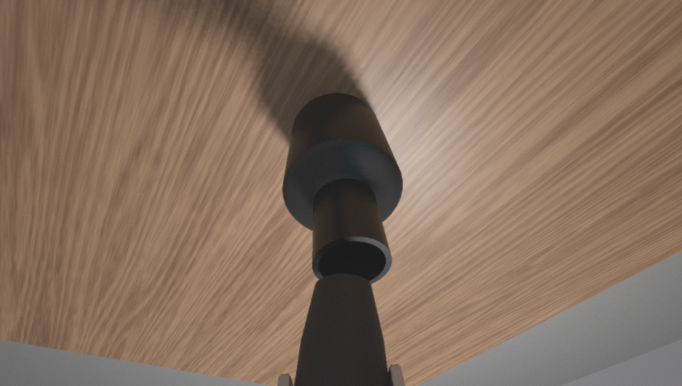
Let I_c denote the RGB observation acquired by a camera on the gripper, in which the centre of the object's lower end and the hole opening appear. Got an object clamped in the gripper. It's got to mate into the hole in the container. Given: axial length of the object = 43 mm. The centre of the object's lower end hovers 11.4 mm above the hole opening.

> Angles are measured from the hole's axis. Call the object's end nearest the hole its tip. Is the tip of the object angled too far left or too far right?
Too far right
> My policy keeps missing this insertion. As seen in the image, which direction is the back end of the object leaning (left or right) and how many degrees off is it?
Left, 6 degrees
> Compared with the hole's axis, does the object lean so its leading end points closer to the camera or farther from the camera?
closer
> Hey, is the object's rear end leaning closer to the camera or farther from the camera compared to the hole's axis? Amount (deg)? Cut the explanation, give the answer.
farther, 8°
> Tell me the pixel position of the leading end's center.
(343, 287)
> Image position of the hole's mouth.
(352, 264)
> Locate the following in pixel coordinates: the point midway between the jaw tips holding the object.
(340, 378)
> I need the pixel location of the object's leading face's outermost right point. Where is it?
(371, 287)
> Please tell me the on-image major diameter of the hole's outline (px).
68 px
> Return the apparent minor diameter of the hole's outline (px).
44 px
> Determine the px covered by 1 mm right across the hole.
2.2
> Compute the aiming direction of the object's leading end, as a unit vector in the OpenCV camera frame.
[0.02, -0.72, 0.70]
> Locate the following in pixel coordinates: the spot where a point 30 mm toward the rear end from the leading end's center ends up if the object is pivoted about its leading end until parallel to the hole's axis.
(349, 365)
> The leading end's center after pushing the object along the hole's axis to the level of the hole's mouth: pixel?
(341, 265)
